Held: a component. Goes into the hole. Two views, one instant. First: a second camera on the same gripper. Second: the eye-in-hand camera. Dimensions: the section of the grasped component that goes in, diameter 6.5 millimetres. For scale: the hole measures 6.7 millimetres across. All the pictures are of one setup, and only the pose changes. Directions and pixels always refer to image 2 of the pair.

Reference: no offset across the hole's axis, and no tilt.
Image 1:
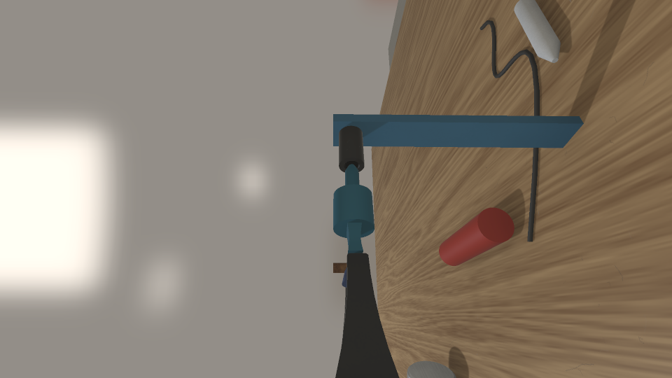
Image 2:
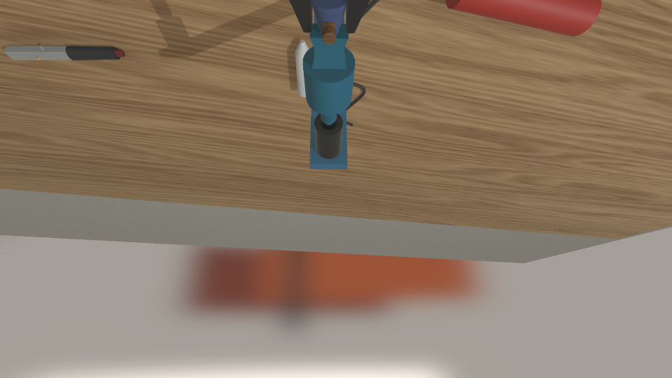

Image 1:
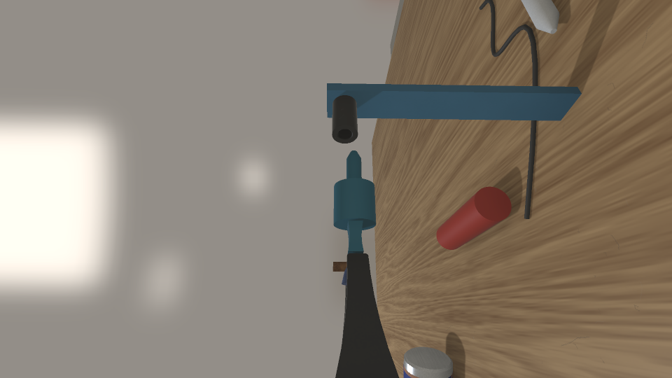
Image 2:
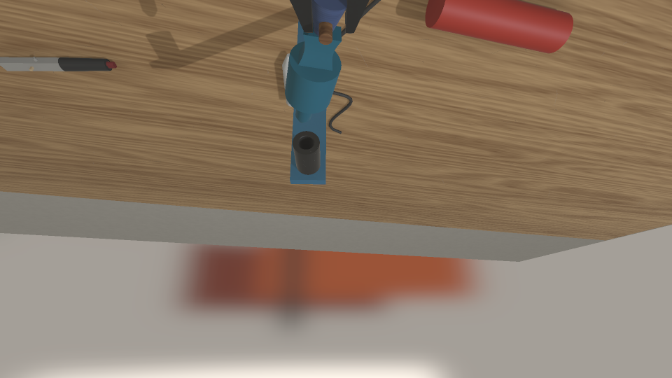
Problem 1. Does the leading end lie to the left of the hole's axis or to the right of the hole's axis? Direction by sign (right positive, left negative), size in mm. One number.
-0.7
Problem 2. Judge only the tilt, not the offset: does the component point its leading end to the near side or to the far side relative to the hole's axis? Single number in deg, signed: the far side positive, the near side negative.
1
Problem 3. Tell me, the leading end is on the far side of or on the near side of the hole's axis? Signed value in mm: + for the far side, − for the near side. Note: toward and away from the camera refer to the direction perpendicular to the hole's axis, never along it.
3.9
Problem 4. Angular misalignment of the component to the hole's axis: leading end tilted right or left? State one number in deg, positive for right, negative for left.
-11
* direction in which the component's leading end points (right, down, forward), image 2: [-0.22, 0.37, 0.90]

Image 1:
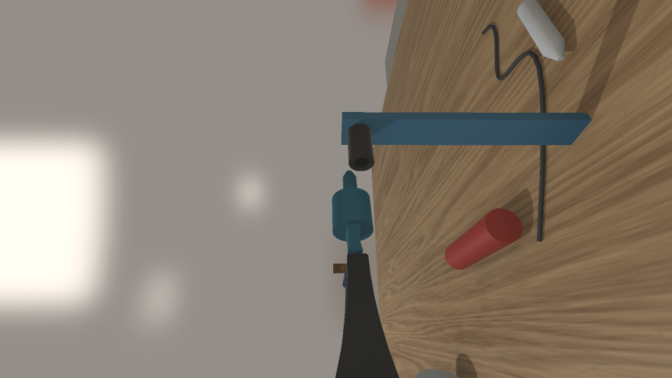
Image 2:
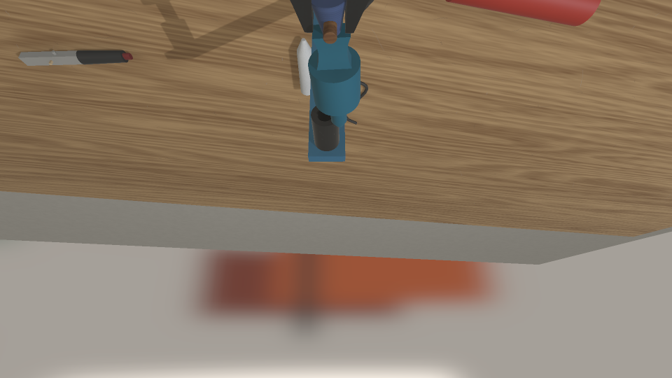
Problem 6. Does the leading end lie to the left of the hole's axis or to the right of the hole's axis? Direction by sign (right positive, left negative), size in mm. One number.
5.9
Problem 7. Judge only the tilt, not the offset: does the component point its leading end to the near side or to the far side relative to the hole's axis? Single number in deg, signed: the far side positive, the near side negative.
-1
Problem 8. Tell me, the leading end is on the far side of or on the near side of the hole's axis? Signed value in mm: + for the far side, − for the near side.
-5.7
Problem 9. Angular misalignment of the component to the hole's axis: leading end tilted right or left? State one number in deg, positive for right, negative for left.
3
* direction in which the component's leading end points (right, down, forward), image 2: [0.06, 0.41, 0.91]

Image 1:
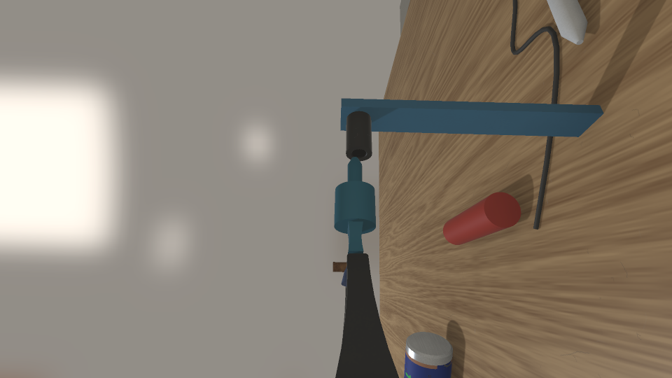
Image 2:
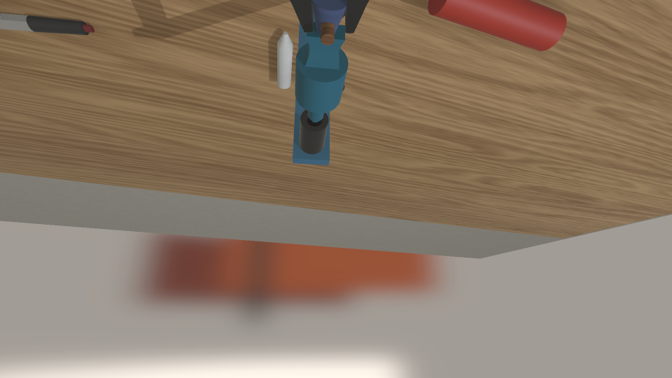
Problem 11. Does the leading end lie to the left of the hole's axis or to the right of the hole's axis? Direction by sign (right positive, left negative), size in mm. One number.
0.2
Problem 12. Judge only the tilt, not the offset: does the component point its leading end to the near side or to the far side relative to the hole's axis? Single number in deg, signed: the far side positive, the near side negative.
0
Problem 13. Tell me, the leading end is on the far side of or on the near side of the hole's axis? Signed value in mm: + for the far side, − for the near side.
-1.9
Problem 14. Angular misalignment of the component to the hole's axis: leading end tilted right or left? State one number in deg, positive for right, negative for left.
0
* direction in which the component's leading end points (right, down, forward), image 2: [-0.13, 0.36, 0.92]
